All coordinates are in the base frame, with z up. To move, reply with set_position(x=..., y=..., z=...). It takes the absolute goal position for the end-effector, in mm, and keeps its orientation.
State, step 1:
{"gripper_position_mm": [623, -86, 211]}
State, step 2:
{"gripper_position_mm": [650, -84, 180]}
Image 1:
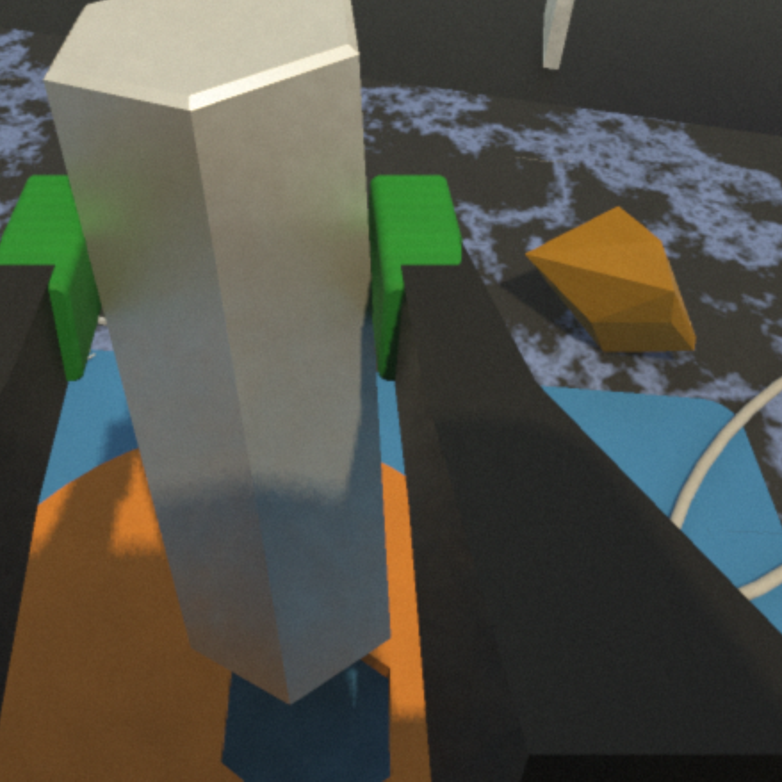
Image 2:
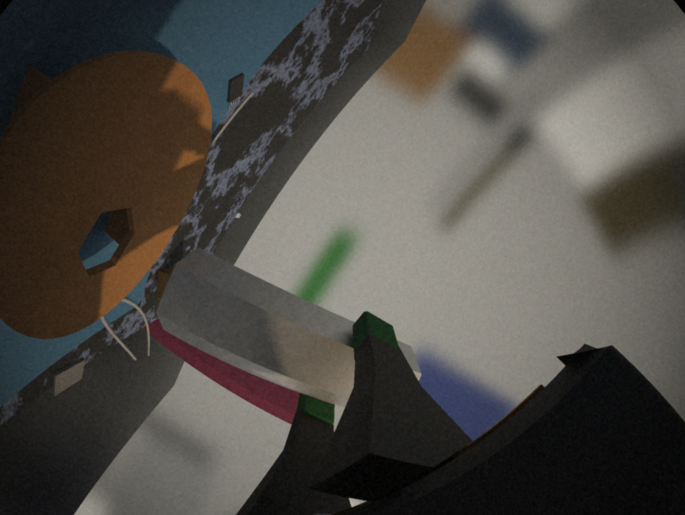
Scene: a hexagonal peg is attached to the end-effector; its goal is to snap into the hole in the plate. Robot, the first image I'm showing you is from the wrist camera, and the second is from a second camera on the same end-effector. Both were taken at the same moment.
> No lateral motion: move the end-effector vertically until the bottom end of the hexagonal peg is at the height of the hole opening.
set_position(x=650, y=-84, z=132)

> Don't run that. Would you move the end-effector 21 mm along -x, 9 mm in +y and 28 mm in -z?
set_position(x=629, y=-75, z=152)
